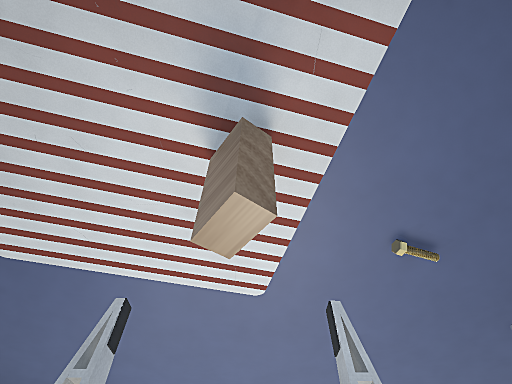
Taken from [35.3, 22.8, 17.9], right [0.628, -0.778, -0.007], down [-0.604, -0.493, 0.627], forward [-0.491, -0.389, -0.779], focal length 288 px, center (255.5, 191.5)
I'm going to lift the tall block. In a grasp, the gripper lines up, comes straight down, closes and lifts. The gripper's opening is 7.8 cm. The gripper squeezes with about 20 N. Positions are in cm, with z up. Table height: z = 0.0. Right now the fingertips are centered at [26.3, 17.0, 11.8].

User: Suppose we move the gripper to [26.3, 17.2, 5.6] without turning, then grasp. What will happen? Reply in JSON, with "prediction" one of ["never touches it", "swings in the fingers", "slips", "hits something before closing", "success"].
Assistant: {"prediction": "success"}

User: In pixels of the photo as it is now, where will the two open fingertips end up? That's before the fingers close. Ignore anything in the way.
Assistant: [164, 198] and [303, 200]

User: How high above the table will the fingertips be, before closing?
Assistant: 5.6 cm
